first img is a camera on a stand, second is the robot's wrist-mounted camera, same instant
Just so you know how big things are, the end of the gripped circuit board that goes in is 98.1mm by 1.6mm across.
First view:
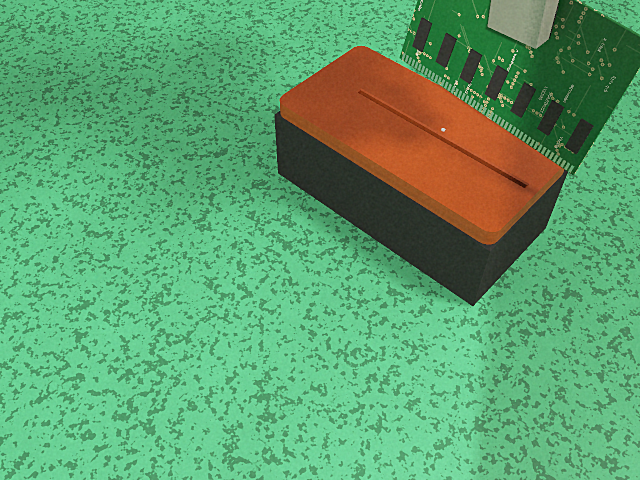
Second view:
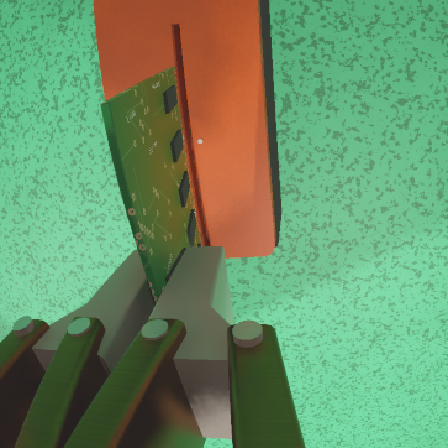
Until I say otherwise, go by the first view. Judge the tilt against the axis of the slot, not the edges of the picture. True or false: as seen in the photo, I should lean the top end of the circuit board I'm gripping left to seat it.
True
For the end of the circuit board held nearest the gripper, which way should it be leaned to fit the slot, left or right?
left
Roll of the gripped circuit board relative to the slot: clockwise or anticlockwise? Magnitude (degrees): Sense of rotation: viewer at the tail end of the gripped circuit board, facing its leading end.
clockwise, 2°
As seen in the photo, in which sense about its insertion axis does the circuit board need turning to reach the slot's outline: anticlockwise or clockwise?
anticlockwise
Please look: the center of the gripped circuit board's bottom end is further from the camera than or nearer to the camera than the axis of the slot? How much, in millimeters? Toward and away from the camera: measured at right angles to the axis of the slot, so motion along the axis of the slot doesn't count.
nearer, 4 mm
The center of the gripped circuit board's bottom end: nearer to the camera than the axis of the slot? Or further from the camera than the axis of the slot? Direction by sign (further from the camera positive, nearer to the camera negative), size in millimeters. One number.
-4
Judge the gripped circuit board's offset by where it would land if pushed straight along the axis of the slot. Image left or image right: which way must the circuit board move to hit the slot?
Image left
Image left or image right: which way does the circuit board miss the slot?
Image right
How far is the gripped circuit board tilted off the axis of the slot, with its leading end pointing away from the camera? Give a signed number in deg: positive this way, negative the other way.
-6
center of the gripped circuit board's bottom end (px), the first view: (482,112)
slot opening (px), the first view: (437,134)
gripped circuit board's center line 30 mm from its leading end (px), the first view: (507,56)
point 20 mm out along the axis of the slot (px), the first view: (443,102)
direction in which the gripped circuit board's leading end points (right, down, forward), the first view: [-0.19, 0.67, 0.72]
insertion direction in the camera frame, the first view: [-0.01, 0.64, 0.77]
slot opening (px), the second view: (189,142)
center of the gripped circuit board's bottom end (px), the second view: (192,201)
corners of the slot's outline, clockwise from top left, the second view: (173,28), (179,27), (209,244), (204,245)
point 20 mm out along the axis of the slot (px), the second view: (173,154)
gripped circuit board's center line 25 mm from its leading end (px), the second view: (185,237)
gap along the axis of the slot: 21 mm
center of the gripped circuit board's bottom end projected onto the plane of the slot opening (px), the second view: (206,182)
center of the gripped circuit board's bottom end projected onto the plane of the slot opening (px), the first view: (473,147)
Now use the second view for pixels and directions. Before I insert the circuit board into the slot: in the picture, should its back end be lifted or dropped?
Lifted
